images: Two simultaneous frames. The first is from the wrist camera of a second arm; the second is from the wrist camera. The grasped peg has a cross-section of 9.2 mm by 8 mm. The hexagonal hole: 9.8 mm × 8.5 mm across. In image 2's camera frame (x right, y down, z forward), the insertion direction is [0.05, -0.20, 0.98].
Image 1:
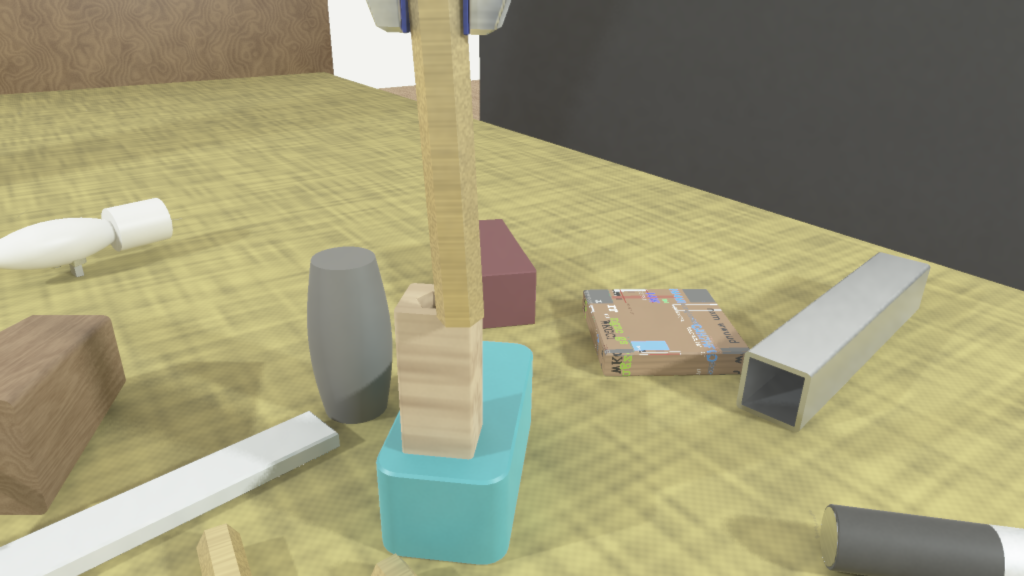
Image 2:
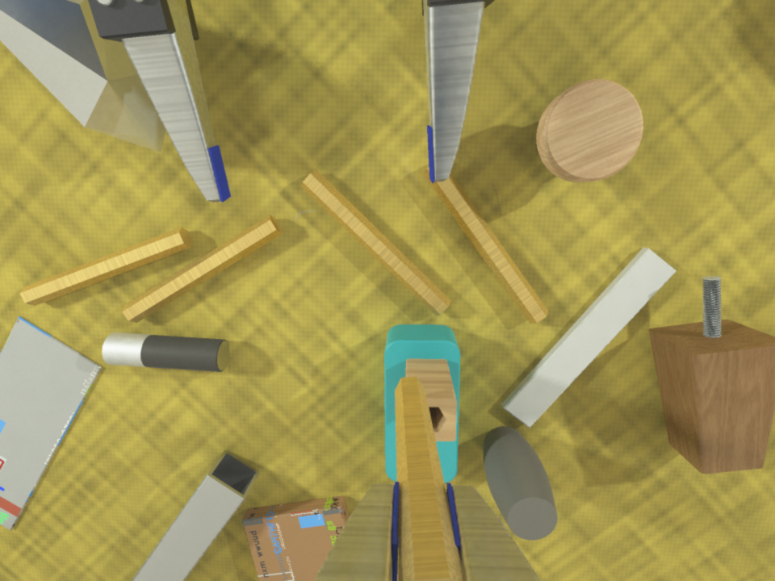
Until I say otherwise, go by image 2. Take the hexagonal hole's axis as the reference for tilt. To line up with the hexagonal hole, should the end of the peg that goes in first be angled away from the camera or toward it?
toward
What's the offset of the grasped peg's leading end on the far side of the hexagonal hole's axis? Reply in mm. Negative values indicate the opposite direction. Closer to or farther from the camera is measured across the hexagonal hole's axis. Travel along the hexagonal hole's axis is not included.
-11.5
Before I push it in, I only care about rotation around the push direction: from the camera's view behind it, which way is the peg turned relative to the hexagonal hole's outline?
Counterclockwise
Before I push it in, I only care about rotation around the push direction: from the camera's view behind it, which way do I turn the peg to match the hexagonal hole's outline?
Clockwise
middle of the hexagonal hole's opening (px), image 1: (439, 299)
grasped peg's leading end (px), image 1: (460, 317)
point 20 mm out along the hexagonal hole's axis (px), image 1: (436, 208)
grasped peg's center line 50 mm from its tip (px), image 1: (440, 46)
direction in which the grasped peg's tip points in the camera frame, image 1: [0.03, 0.89, 0.46]
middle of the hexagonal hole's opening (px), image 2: (430, 419)
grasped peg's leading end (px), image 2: (409, 389)
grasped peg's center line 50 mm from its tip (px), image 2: (420, 483)
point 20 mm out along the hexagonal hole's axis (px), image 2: (434, 455)
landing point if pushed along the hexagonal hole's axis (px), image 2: (409, 386)
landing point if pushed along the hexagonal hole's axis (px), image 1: (460, 325)
